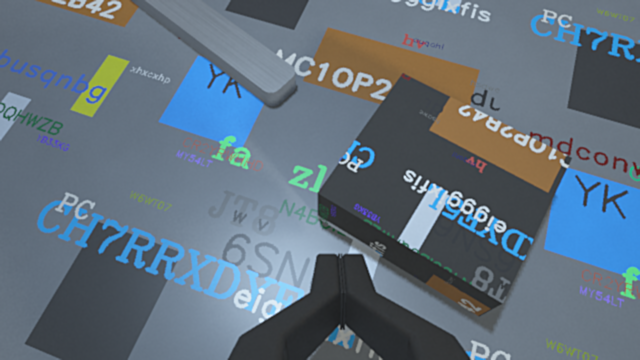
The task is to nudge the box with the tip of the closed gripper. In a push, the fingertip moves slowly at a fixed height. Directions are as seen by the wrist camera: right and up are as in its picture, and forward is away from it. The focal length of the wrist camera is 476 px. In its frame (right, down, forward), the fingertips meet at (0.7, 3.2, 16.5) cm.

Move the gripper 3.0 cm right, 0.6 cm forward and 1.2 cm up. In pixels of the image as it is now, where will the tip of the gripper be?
(423, 233)

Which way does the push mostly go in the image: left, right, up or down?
right

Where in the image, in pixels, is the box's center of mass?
(439, 189)

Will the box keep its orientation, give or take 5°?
No.

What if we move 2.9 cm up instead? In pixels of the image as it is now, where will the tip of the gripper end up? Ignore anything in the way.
(339, 186)
